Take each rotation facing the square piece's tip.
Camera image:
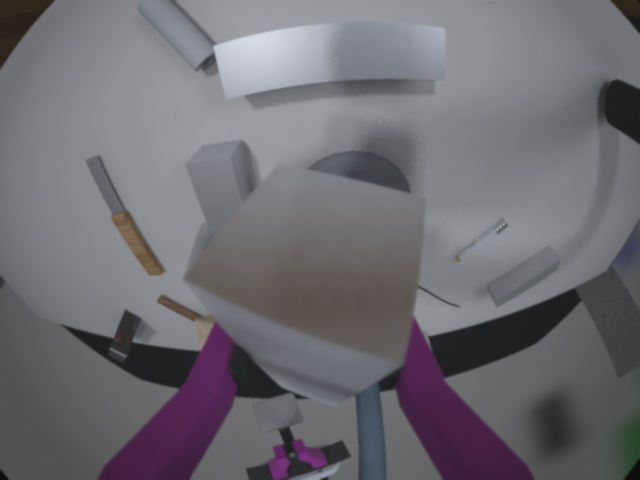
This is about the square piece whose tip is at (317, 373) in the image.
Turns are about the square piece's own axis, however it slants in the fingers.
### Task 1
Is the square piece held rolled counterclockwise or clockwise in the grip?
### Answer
Counterclockwise
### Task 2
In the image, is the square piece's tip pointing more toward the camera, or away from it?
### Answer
Away
